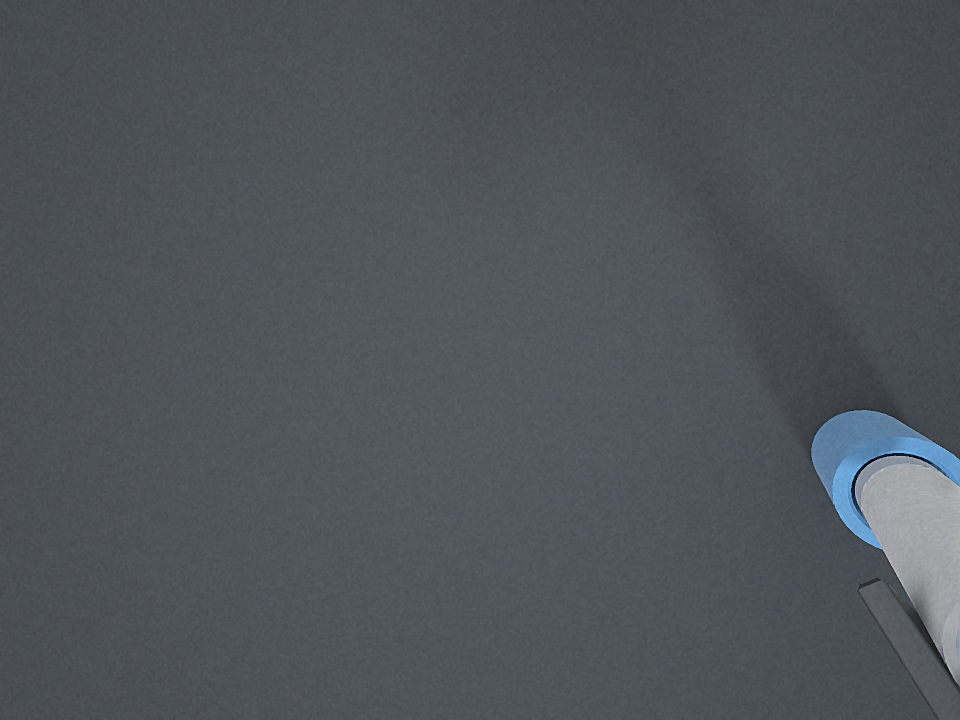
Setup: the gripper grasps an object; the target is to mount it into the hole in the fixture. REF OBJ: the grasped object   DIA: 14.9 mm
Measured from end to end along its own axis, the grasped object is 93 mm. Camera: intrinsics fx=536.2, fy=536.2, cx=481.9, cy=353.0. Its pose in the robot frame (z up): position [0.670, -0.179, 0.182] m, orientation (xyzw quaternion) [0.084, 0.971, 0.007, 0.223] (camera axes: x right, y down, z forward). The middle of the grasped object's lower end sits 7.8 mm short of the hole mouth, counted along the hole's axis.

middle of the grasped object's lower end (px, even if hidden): (900, 493)
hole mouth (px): (902, 495)
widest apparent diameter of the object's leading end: 85 px
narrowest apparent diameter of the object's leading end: 66 px
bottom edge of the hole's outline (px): (900, 537)
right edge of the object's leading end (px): (944, 498)
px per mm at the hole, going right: 6.1
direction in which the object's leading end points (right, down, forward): [0.47, -0.03, 0.88]
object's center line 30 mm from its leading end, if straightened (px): (958, 554)
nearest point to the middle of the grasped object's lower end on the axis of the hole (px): (914, 507)
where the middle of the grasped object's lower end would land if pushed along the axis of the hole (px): (890, 482)
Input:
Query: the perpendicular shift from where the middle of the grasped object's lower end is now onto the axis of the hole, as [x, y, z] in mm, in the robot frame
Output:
[-1.6, 2.8, 0.0]
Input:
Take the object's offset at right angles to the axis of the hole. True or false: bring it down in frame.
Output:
True
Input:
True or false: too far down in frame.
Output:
False
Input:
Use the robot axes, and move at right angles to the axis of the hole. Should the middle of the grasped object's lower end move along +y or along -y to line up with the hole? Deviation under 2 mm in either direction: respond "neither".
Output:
+y
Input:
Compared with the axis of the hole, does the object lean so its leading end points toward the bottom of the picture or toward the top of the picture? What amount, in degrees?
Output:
down, 1°
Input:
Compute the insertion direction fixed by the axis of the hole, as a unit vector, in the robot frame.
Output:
[0.00, 0.00, -1.00]
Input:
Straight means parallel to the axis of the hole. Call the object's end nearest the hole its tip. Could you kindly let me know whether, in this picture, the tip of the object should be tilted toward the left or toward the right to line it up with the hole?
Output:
The tip should be tilted toward the left.
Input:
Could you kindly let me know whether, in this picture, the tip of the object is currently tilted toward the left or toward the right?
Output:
The tip is tilted toward the right.
